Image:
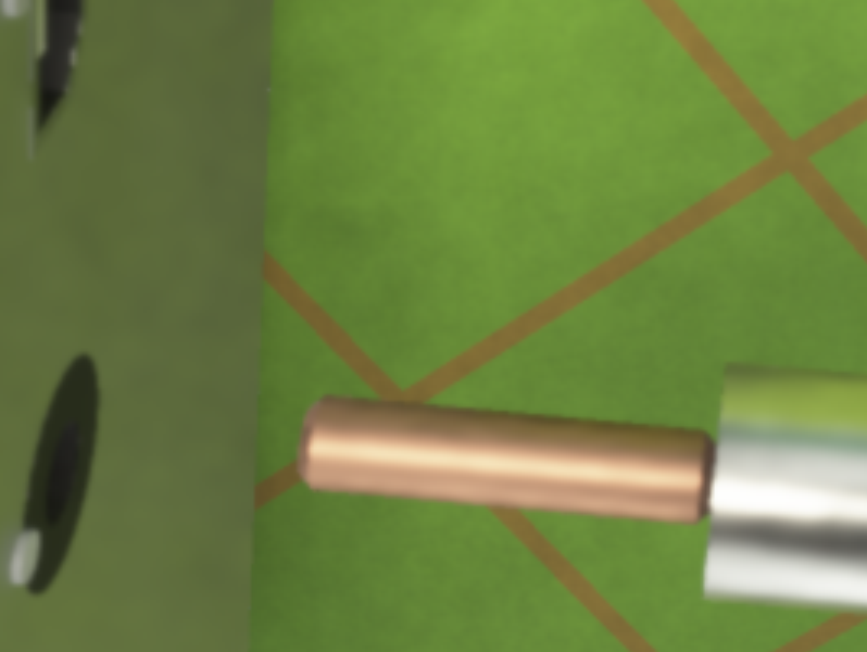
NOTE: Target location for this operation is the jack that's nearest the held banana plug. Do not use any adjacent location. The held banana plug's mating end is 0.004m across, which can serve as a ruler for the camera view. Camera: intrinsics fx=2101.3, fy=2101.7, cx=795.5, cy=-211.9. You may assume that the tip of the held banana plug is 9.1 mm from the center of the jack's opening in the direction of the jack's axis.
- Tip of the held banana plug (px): (305, 440)
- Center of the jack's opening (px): (61, 472)
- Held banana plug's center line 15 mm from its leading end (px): (646, 472)
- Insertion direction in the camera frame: [-0.99, -0.12, -0.04]
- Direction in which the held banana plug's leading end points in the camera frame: [-1.00, -0.10, -0.01]
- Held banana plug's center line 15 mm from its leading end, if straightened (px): (646, 476)
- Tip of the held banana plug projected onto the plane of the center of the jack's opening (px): (96, 418)
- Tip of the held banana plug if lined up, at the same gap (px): (281, 495)

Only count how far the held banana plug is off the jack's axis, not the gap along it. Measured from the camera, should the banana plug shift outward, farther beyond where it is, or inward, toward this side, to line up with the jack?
Inward

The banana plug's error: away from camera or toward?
Away from the camera.

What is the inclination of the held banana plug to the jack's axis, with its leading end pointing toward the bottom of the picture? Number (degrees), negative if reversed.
0.6
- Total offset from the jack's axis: 4.7 mm
